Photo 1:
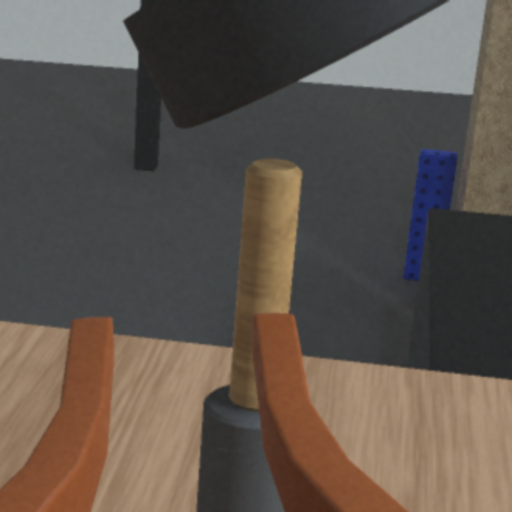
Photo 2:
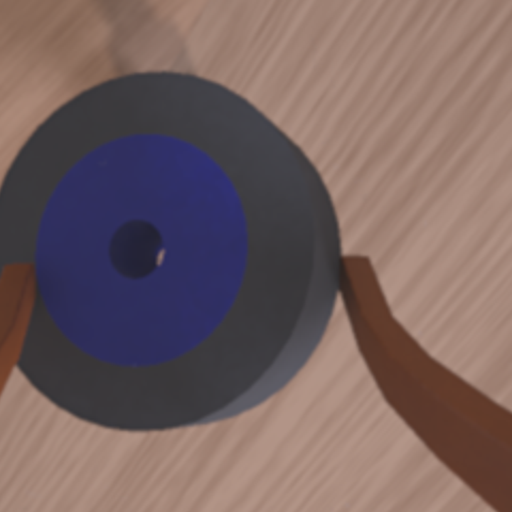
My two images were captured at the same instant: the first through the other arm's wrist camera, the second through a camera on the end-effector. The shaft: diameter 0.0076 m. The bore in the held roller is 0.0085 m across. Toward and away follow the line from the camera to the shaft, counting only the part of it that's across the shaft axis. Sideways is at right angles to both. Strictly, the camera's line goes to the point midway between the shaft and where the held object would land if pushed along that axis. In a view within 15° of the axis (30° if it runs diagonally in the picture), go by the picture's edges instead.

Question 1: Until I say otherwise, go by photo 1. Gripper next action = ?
Tilt the held roller's rear end 31° right and 6° towards the camera, pivoting on its leading end. Move the held roller 7.0 mm left and 18.2 mm towards the camera. Then push it straight on.
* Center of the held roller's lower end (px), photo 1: (335, 48)
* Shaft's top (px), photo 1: (274, 164)
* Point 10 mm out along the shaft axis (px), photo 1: (280, 91)
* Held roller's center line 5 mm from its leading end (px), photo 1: (321, 16)
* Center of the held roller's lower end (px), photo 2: (182, 263)
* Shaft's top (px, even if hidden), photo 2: (90, 276)
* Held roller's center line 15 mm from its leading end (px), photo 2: (143, 251)
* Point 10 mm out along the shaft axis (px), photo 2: (79, 297)
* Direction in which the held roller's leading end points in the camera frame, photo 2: [0.41, 0.08, 0.91]
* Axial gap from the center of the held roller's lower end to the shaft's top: 13.1 mm
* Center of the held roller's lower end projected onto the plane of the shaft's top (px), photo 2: (189, 237)
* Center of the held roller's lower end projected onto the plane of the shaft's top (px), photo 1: (326, 137)

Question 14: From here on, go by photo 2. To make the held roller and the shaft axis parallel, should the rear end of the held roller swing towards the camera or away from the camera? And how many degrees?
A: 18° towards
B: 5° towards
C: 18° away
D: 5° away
C
